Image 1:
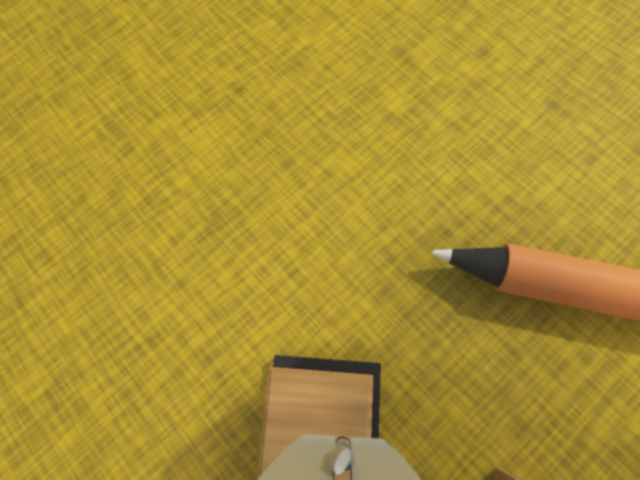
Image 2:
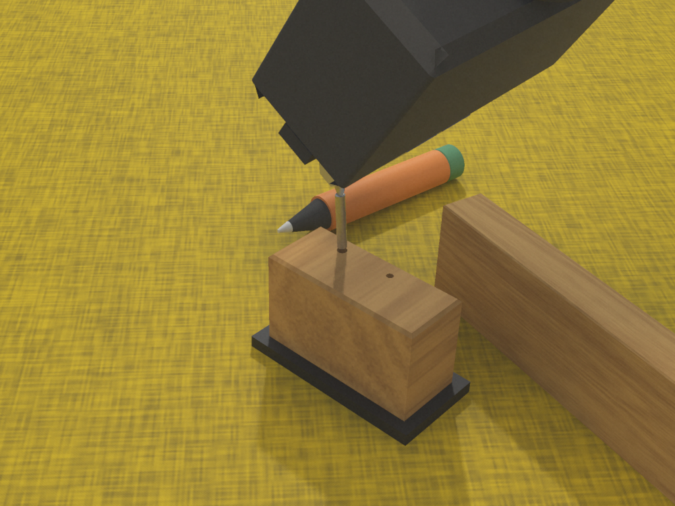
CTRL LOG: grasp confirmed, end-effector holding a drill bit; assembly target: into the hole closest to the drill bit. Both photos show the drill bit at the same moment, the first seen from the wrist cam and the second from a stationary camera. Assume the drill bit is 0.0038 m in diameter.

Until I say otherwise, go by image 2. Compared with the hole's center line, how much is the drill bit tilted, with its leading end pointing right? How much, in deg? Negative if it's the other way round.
+4
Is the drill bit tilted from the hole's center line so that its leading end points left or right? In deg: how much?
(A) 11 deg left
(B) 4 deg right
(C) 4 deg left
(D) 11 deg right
B
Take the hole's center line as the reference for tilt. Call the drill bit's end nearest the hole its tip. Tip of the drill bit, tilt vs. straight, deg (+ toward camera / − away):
3°
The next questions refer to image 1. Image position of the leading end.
[342, 445]
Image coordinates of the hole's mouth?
[342, 445]
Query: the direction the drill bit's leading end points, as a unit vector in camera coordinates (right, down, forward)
[0.06, 0.38, 0.92]
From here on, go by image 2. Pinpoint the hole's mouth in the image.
[342, 250]
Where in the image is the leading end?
[342, 247]
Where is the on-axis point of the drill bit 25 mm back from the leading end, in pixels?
[339, 189]
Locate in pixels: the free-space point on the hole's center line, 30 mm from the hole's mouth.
[344, 182]
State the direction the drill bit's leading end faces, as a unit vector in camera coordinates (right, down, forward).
[0.04, 0.85, 0.52]
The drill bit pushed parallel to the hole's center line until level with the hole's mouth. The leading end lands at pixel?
[342, 250]
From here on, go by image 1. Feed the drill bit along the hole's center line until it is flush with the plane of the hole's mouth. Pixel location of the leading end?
[342, 445]
